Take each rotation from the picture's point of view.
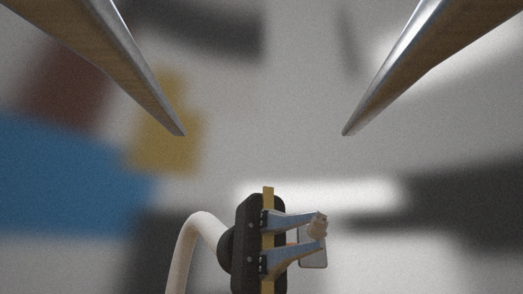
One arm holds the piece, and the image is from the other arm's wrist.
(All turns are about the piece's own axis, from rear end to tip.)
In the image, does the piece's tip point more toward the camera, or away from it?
toward

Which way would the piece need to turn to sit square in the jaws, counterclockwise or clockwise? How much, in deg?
counterclockwise, 25°
